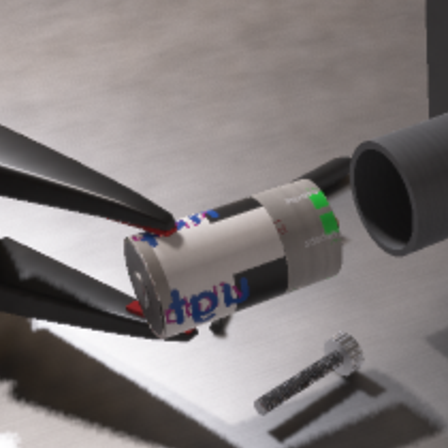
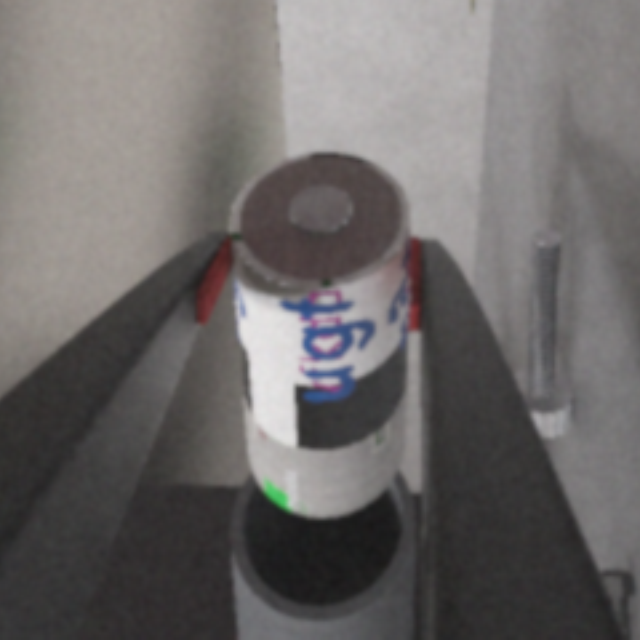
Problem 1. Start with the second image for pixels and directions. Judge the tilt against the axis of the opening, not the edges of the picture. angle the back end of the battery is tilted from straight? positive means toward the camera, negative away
+3°
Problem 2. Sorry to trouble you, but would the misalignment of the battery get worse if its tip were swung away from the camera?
Yes
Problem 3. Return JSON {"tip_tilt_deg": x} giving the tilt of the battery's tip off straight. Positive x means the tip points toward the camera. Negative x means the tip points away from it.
{"tip_tilt_deg": -3}
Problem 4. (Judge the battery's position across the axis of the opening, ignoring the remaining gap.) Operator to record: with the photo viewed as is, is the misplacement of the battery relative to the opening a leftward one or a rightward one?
Rightward
